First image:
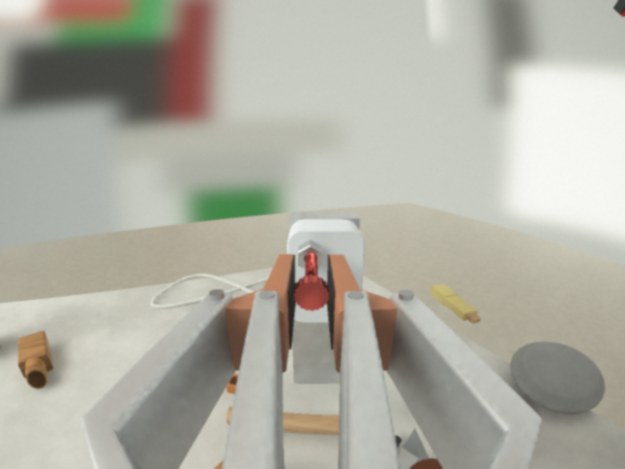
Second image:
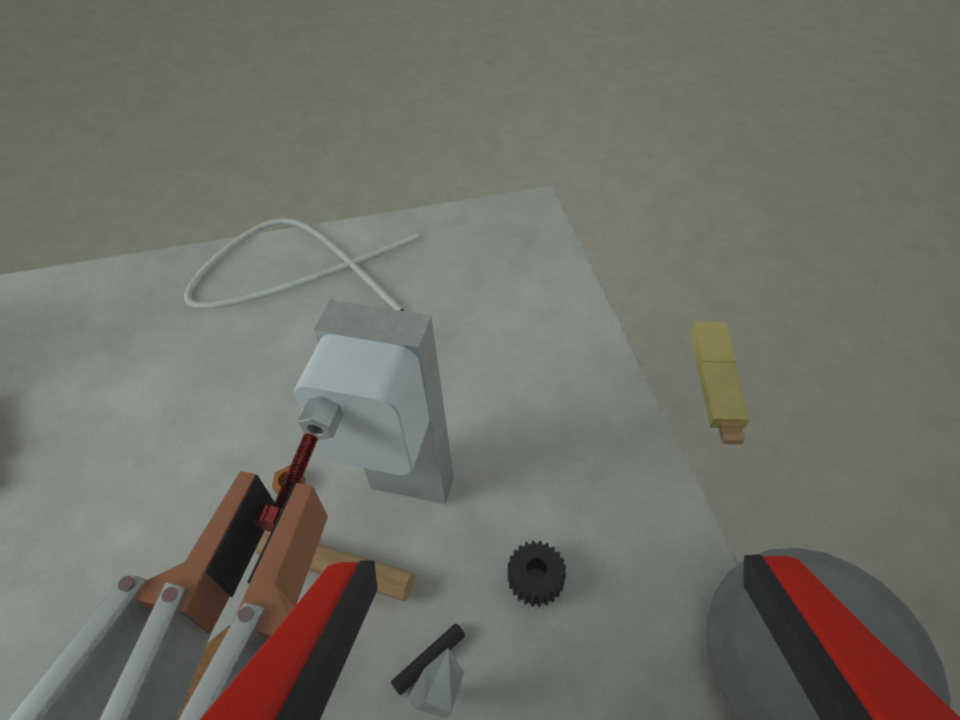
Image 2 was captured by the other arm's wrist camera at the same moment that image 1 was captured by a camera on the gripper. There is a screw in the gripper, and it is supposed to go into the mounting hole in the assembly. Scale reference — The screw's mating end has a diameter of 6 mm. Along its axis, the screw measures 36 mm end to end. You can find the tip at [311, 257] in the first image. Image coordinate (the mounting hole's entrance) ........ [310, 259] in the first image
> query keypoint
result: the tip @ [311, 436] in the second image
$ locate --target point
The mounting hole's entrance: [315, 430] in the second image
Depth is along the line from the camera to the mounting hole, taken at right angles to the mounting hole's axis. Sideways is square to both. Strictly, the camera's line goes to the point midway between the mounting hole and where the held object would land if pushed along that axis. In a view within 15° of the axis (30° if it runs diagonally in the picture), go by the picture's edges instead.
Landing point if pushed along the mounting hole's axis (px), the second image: [315, 427]
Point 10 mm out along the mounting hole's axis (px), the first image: [309, 266]

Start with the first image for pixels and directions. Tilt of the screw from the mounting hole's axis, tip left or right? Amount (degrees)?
Left, 0.1 degrees
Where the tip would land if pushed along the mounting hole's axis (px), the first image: [311, 255]

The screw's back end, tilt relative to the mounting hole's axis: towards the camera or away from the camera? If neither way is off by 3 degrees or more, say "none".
Away

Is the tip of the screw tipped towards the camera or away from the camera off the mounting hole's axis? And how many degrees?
Towards, 5.7 degrees
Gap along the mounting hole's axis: 0.0043 m
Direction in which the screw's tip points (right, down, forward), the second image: [0.23, -0.82, 0.53]
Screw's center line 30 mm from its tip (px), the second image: [279, 511]

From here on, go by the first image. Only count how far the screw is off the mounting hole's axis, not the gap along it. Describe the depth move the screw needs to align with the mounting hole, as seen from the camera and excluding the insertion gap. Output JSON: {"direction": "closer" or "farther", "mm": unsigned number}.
{"direction": "farther", "mm": 2.3}
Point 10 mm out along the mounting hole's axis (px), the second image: [304, 452]
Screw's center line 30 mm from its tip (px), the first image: [311, 288]
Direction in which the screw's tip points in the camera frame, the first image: [0.00, -0.36, 0.93]
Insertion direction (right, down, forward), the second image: [0.24, -0.76, 0.61]

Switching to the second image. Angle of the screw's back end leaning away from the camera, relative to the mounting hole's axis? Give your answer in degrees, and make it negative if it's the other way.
5.1

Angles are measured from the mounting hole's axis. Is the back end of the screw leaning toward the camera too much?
No
